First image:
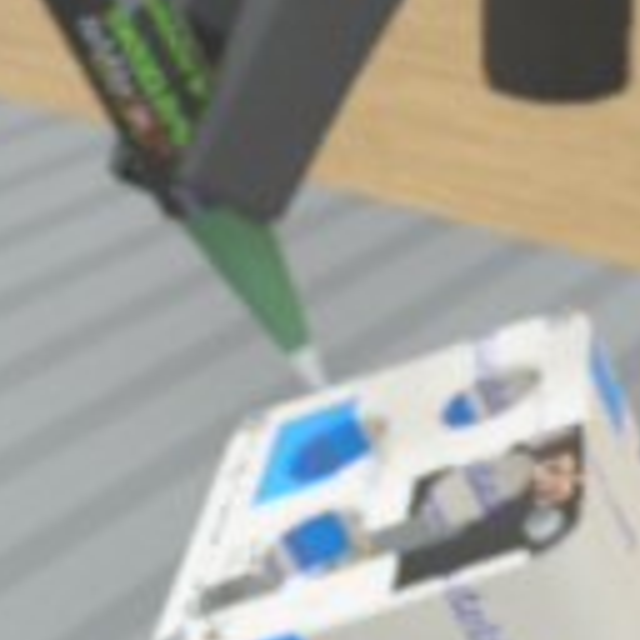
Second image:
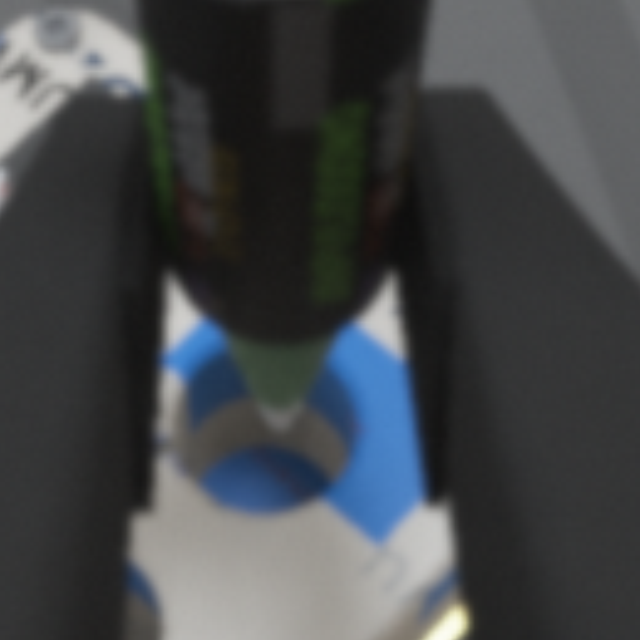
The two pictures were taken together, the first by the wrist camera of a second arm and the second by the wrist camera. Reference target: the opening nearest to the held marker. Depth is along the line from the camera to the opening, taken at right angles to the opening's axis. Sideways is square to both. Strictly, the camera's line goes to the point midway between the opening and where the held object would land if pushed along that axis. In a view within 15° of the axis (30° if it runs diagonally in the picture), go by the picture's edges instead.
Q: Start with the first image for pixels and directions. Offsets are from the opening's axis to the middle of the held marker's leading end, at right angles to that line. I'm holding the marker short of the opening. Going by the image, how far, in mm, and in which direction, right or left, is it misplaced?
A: 2.4 mm, right
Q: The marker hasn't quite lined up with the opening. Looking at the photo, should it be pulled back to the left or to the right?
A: It should be pulled back to the left.
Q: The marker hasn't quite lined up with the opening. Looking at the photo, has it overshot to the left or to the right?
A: It has overshot to the right.
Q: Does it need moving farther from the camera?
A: No.
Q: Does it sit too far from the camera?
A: Yes.
